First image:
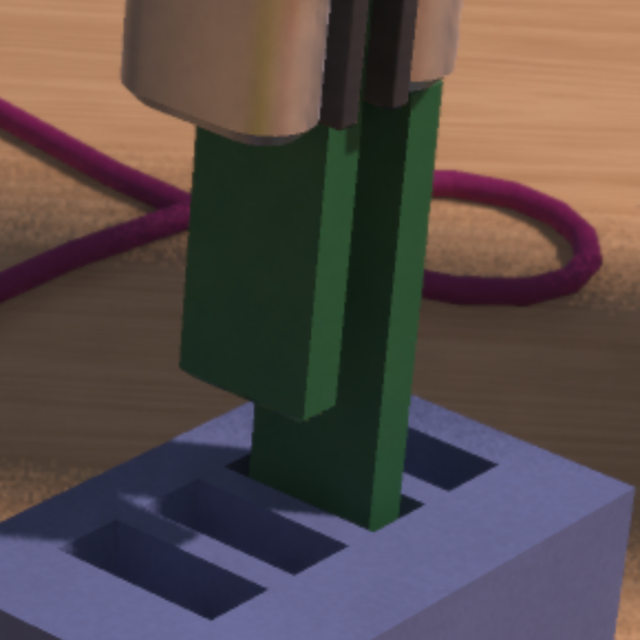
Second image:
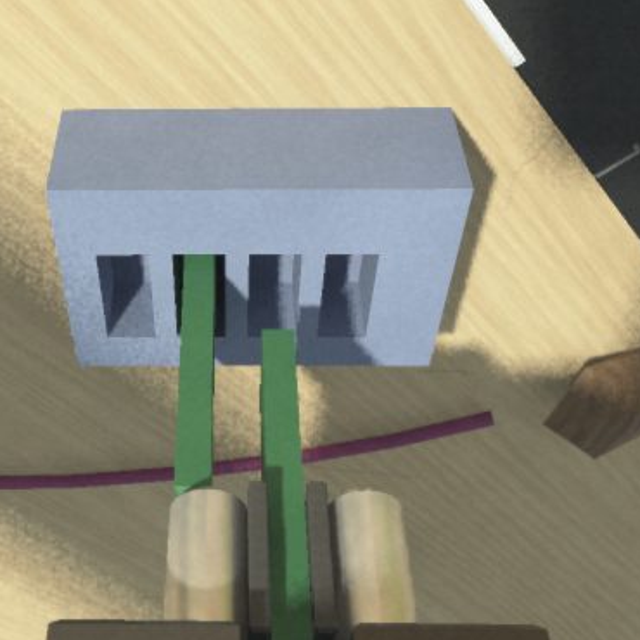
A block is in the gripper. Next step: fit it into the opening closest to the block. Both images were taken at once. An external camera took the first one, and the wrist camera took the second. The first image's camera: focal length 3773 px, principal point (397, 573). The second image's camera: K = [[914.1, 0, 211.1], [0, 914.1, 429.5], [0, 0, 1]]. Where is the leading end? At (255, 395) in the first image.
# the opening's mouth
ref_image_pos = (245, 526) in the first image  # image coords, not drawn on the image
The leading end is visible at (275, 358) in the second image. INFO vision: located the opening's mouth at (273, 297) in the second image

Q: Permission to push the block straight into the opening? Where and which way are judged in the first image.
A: Yes. It's lined up and straight, so slide it straight in.
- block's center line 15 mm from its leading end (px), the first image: (268, 239)
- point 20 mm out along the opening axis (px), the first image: (261, 325)
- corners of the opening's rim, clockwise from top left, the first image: (142, 506), (198, 478), (349, 545), (294, 575)
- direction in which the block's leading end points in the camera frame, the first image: [-0.09, 0.87, 0.48]
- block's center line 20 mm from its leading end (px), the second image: (280, 467)
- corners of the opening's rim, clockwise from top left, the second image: (248, 254), (302, 254), (295, 337), (246, 337)
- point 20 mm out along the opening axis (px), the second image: (277, 393)
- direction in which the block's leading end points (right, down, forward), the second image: [0.01, -0.78, 0.63]
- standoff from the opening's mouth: 13 mm
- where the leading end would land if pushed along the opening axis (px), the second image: (273, 298)
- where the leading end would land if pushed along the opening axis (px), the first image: (245, 525)
